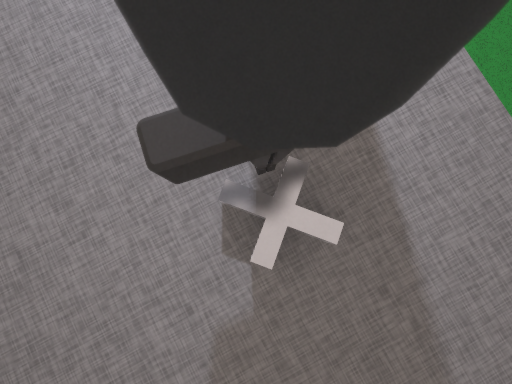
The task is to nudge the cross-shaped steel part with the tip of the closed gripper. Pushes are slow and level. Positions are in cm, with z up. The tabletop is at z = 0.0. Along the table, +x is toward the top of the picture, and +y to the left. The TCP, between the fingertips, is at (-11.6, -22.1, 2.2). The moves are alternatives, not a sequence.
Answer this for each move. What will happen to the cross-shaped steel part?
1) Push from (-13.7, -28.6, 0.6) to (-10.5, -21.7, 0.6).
It slides, and turns counterclockwise by about 45° (seen from above).
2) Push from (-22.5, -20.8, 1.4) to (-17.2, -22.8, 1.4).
It slides along with almost no turn.
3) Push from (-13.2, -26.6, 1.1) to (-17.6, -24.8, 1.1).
It slides, and turns clockwise by about 30° (seen from above).
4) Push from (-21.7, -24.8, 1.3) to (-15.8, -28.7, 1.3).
It slides, and turns counterclockwise by about 30° (seen from above).
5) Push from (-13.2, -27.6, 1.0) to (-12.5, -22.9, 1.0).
It slides, and turns counterclockwise by about 35° (seen from above).
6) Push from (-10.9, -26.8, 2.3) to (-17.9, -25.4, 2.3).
It slides, and turns clockwise by about 30° (seen from above).
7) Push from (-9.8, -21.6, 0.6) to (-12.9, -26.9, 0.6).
It slides, and turns clockwise by about 35° (seen from above).
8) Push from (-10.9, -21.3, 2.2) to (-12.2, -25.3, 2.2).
It slides, and turns clockwise by about 20° (seen from above).
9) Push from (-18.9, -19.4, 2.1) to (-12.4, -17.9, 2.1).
It slides, and turns clockwise by about 20° (seen from above).
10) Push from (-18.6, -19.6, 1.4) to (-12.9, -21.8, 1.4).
It slides, and turns clockwise by about 35° (seen from above).
